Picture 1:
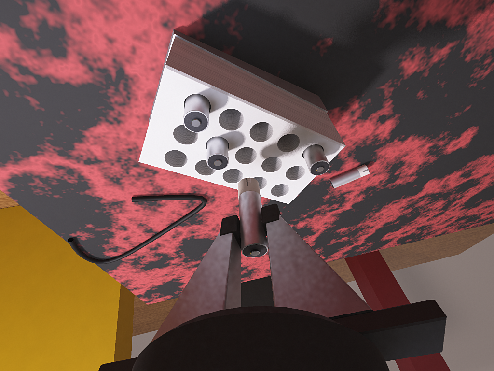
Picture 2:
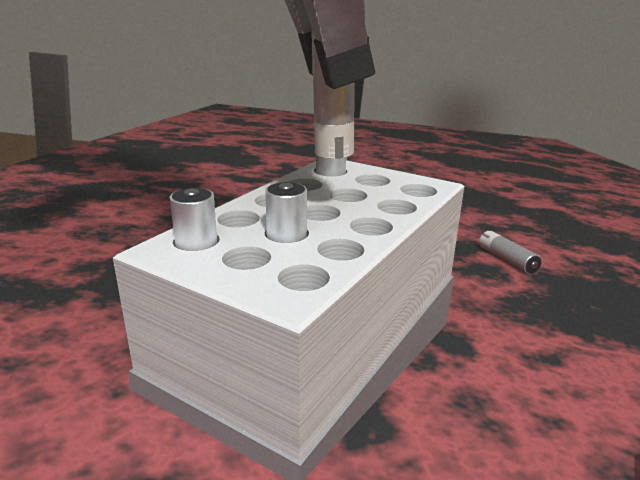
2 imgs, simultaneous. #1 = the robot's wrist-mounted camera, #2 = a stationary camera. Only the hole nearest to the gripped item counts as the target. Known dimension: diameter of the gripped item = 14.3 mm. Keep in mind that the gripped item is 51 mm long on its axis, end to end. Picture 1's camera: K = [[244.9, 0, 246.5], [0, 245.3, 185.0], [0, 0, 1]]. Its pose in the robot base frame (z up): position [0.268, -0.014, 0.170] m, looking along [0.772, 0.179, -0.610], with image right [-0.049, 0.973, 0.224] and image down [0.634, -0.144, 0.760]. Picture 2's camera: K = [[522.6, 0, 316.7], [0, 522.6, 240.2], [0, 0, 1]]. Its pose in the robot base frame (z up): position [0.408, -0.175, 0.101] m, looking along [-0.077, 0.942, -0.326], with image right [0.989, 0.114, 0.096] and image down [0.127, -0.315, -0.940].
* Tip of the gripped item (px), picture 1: (248, 184)
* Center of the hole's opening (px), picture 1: (246, 155)
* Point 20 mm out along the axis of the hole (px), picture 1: (248, 175)
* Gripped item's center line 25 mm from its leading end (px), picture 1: (251, 214)
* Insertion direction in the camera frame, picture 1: [-0.09, -0.73, 0.68]
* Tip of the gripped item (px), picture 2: (334, 152)
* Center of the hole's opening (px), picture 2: (320, 212)
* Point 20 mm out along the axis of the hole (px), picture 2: (321, 163)
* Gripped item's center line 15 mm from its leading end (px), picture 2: (334, 112)
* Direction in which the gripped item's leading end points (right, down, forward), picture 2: [0.02, 0.88, 0.47]
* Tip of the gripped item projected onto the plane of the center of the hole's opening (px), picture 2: (332, 213)
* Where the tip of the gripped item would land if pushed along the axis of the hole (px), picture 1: (245, 161)
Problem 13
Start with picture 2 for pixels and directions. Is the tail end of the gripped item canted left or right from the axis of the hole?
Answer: Left
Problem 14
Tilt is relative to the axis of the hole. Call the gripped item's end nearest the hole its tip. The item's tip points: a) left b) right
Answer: b
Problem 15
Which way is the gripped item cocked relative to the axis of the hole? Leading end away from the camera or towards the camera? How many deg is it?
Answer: Away, 1°
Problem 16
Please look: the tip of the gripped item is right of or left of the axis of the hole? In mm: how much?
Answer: Right, 4.8 mm
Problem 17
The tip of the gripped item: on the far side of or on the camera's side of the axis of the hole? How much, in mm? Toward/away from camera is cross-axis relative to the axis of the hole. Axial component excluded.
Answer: Camera's side, 1.0 mm
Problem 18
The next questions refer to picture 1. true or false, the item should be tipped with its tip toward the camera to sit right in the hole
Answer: true
